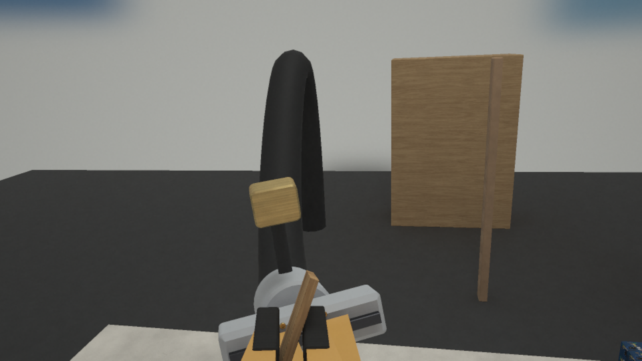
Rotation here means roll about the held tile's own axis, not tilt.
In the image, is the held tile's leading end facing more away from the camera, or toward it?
Away
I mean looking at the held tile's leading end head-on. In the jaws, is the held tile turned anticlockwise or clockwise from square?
Anticlockwise
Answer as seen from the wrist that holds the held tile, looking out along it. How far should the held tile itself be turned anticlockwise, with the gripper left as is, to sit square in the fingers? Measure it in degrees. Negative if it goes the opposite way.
19.9
